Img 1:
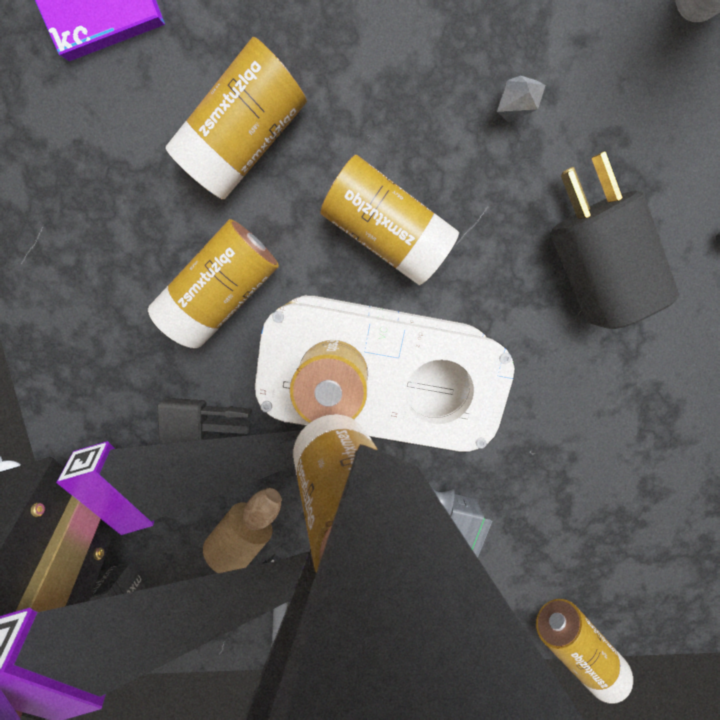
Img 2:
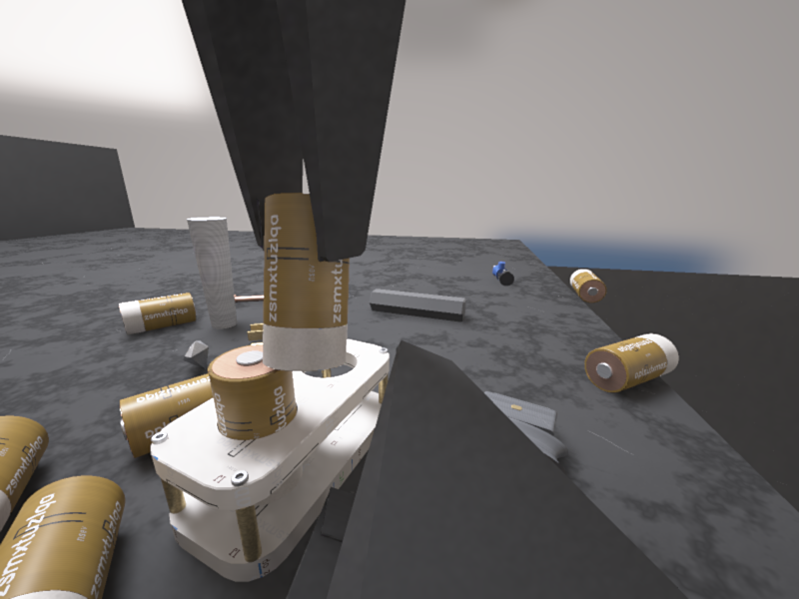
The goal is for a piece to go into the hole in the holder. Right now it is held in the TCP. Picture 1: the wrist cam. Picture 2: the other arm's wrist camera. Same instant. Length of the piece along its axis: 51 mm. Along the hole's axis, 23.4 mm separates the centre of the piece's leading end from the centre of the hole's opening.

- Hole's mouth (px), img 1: [439, 392]
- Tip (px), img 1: [332, 450]
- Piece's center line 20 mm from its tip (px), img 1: [344, 480]
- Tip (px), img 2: [305, 361]
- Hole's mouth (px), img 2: [328, 362]
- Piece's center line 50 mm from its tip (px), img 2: [309, 203]
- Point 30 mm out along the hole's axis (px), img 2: [324, 301]
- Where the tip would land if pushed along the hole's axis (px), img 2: [310, 422]
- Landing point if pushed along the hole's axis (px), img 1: [336, 422]

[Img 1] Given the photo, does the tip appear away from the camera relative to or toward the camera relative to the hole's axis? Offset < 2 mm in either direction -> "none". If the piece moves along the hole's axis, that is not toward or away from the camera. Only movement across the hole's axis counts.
Away

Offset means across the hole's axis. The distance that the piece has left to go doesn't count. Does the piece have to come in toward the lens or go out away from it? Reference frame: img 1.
in

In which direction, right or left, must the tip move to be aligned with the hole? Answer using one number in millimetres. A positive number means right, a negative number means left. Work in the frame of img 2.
8.5

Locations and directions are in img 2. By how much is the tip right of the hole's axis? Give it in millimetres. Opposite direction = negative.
-8.5

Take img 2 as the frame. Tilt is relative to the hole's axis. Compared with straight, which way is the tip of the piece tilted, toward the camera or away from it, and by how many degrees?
Toward the camera, 14.0°
